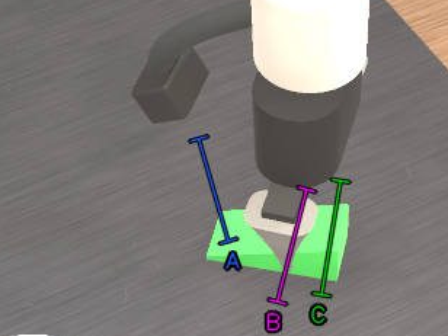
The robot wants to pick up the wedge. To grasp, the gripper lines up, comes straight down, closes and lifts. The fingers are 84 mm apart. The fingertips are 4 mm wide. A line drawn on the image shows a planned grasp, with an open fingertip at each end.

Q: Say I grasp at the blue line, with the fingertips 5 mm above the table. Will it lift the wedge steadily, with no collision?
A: No
